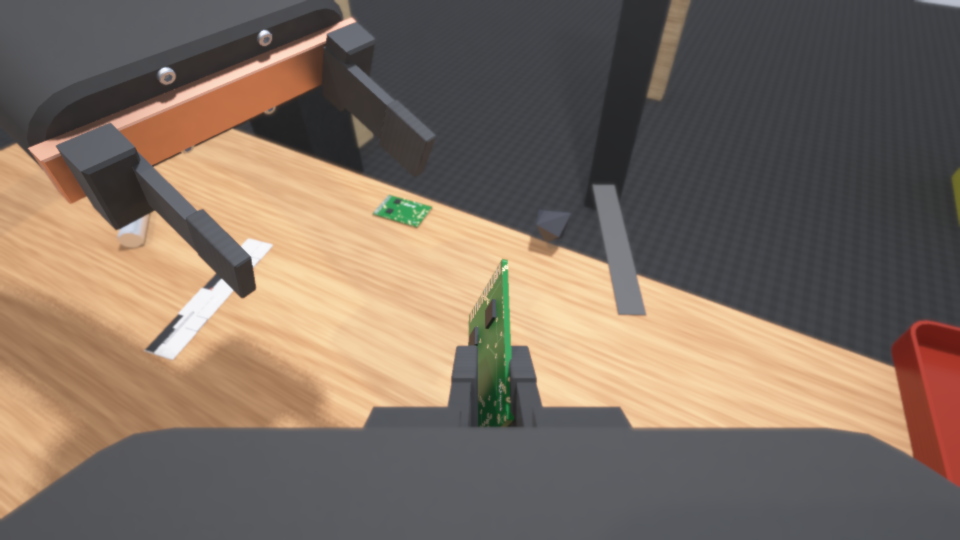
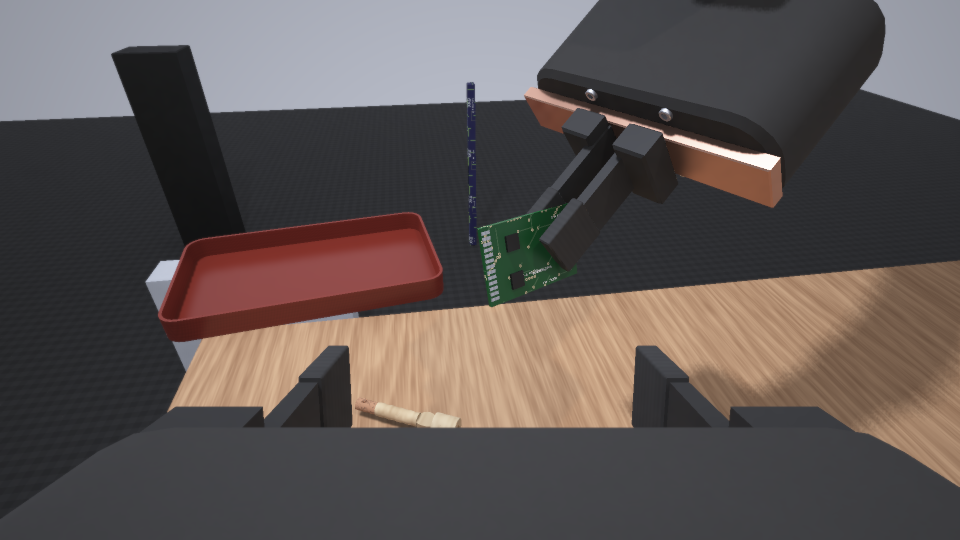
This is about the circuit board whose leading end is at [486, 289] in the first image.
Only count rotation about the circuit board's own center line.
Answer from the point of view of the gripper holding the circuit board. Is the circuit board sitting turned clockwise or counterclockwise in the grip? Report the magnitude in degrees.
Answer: clockwise, 19°
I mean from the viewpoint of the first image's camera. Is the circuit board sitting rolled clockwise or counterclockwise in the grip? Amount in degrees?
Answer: clockwise, 19°
